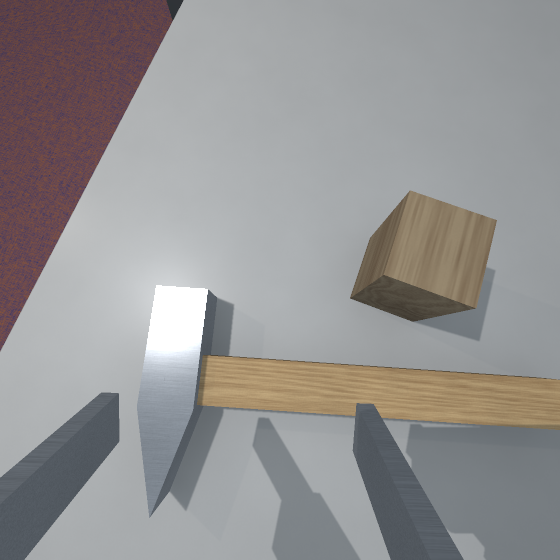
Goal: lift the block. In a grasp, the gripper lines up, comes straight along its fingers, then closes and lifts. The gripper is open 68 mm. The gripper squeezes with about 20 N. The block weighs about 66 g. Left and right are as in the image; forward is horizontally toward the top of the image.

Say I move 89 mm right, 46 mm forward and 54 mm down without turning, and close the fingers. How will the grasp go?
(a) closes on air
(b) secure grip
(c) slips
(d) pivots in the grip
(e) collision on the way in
b

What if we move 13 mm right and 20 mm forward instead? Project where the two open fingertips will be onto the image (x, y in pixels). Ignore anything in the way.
[170, 346] and [392, 356]

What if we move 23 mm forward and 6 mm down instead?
[138, 337] and [346, 346]

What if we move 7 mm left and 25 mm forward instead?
[106, 328] and [326, 338]
